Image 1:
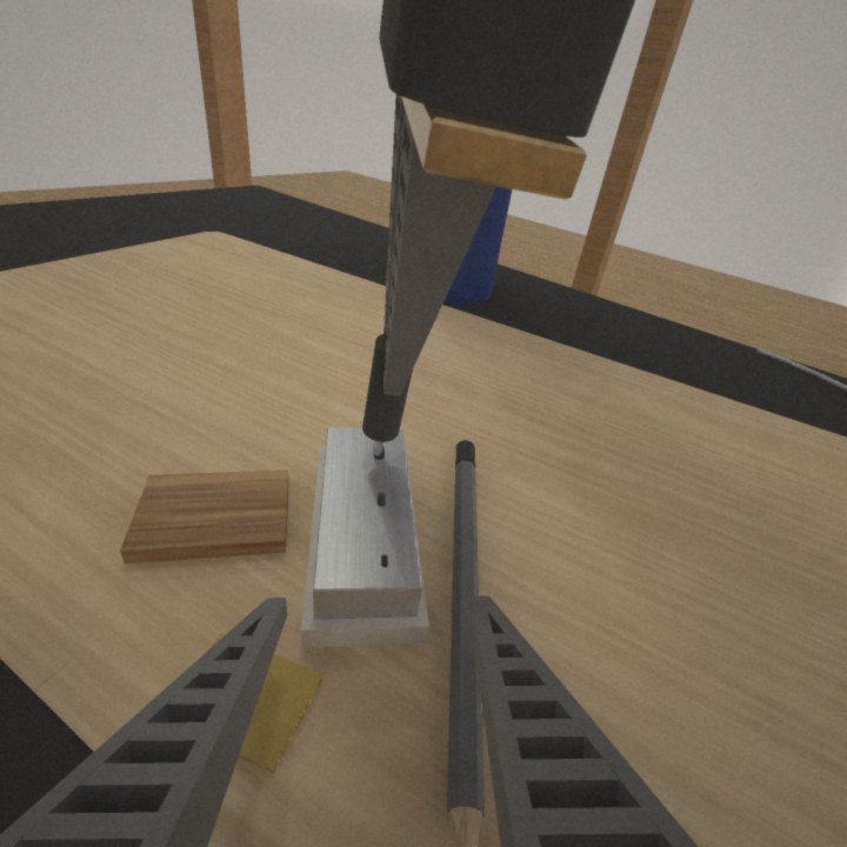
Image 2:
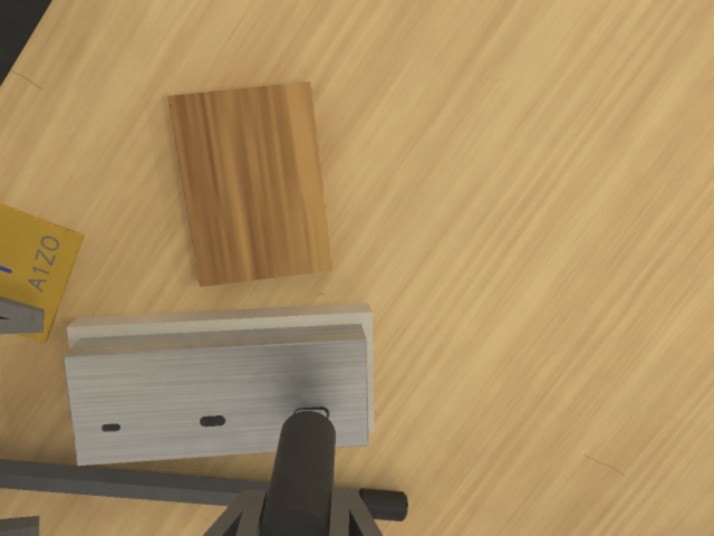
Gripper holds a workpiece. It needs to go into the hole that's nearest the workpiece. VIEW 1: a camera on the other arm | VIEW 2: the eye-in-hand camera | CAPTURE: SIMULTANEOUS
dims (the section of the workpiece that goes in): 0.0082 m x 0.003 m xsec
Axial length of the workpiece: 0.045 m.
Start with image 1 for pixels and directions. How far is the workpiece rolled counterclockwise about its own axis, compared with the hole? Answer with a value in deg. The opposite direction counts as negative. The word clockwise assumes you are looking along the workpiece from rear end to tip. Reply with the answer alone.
-1
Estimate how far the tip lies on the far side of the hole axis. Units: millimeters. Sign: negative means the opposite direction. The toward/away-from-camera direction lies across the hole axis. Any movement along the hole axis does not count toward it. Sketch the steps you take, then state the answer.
Image 1: tip at [377, 448], hole at [378, 451]
Image 2: tip at [310, 414], hole at [311, 414]
Let g be the gap along the axis, d the offset away from image 1's camera, and s the offset to the right in image 1
s ≈ -0.7 mm
In image 1 it looks 1.1 mm out along the axis: 0.78 g + 0.63 d = 1.1
In image 2 it looks -0.1 mm across the axis (right is positive): 0.99 d - 0.1 s = -0.1
Solving: g = 1.5 mm, d = -0.2 mm
Answer: -0.2
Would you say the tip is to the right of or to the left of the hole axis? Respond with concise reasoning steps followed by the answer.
Tip at [377, 448], hole at [378, 451]
Gap along the axis ≈ 1.5 mm
Pushed straight in, it lands at [376, 451]
Its miss has a component of 2.0 px left
Scale that way ≈ 2.73 px/mm
Offset = 2.0 / 2.73 = 0.7 mm
Answer: Left
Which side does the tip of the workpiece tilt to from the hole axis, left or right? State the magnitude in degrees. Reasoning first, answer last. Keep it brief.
Tip at [377, 448]
20 mm back along its center line: [384, 406]
If it were straight, that would be at [380, 402]
The difference has a component of 4.8 px right
At about 2.94 px/mm, that's 4.8 / 2.94 = 1.6 mm
Its rear end leans asin(1.6 / 20) = 5° that way, so its tip points left
Answer: Left, 5°
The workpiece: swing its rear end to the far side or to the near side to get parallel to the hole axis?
Far side
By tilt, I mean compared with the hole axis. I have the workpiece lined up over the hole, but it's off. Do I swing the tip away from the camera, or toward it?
Toward the camera.
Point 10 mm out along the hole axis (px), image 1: [380, 429]
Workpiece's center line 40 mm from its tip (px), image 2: [297, 521]
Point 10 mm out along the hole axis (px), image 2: [312, 433]
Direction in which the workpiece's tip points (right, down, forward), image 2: [0.00, -0.29, 0.96]
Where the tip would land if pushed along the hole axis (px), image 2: [310, 412]
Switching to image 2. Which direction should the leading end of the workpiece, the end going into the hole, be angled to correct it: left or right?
left
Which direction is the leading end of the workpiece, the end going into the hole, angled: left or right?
right
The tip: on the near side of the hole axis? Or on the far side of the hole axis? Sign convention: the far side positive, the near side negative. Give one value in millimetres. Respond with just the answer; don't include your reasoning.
-0.8
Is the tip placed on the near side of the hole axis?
Yes
